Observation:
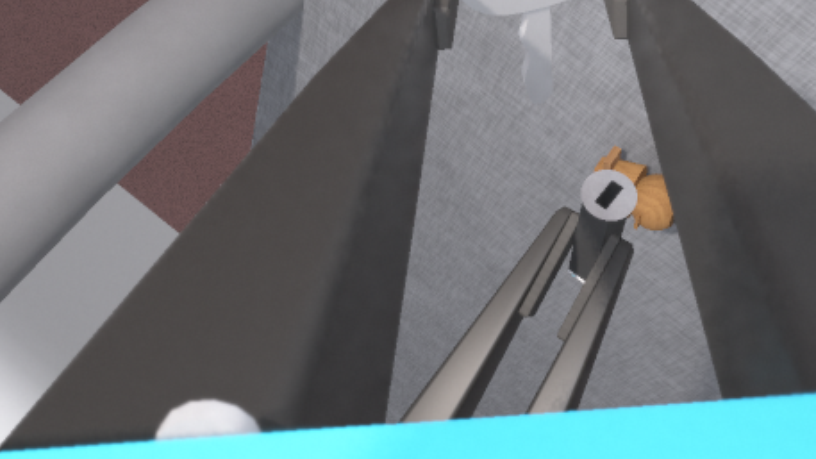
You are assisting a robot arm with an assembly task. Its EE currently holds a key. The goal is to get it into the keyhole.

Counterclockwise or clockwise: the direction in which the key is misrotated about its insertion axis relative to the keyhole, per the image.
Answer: clockwise
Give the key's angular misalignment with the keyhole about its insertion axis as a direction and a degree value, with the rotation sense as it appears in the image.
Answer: clockwise 37 deg
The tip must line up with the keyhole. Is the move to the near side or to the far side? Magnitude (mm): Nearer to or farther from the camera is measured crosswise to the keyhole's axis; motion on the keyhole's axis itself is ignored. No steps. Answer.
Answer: Near side, 10 mm
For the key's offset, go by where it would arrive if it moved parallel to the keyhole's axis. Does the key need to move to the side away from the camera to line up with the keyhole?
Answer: No
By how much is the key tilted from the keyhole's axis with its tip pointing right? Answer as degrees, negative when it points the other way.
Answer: 5
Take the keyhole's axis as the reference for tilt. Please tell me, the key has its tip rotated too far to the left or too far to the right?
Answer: Too far to the right.
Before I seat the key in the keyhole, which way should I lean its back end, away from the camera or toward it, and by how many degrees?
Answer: Away from the camera, by 3 degrees.
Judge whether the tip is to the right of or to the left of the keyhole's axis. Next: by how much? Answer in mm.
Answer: Left, 18 mm
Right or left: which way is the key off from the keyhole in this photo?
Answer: It's off to the left.
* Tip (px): (537, 99)
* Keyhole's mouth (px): (609, 194)
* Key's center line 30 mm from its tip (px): (532, 10)
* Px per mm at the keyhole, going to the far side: 4.2
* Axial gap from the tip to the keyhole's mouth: 17 mm
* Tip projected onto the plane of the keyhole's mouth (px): (532, 141)
